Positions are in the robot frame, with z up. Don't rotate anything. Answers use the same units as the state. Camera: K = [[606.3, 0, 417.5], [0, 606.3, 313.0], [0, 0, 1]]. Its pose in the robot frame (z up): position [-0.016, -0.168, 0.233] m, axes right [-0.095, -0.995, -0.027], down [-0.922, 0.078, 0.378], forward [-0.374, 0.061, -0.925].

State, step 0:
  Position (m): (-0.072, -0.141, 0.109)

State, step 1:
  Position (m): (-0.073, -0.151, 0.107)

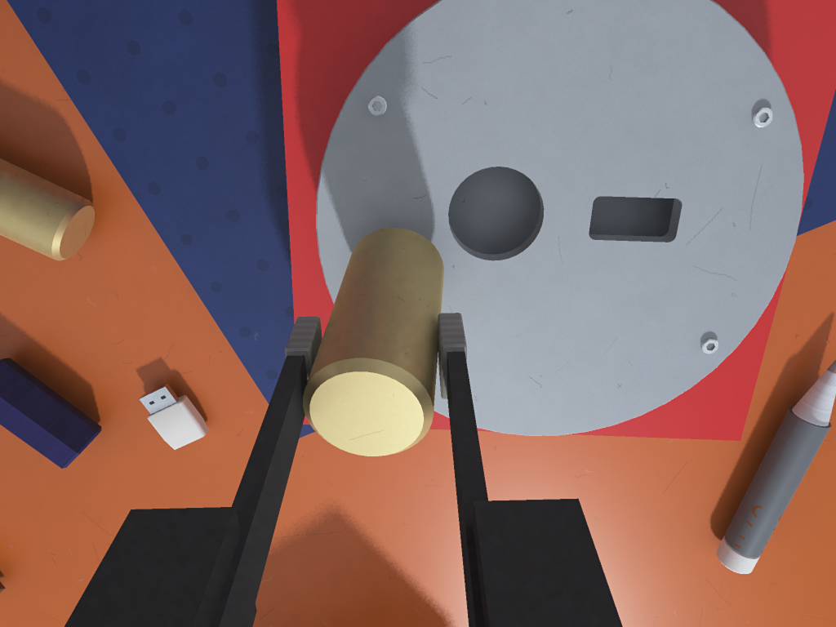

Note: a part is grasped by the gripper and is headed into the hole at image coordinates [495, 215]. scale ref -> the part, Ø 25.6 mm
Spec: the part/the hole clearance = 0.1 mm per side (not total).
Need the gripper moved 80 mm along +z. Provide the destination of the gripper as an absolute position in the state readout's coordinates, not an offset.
(-0.073, -0.151, 0.187)
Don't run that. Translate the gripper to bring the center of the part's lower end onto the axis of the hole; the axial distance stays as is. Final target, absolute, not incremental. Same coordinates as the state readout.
(-0.062, -0.179, 0.107)
